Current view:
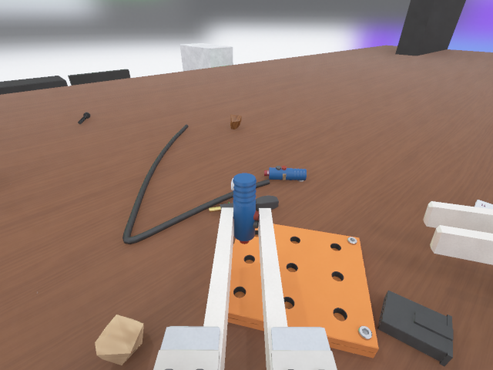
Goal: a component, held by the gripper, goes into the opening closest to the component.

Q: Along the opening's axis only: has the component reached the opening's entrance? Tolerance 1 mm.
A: No

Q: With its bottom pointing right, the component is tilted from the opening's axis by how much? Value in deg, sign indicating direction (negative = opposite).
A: 0

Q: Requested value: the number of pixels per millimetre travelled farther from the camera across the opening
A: 1.3

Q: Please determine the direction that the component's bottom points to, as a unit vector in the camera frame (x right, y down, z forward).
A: [0.00, 0.87, 0.48]

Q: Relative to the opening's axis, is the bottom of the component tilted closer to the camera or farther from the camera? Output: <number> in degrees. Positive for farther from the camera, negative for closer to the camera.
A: -4

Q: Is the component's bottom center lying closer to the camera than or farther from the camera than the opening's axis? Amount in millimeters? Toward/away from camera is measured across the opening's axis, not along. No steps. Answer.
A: 3.1 mm closer

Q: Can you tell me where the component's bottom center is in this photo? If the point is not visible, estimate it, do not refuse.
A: (244,240)

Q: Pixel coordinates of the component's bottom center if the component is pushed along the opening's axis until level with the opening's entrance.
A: (244,263)

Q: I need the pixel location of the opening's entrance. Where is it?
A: (249,259)
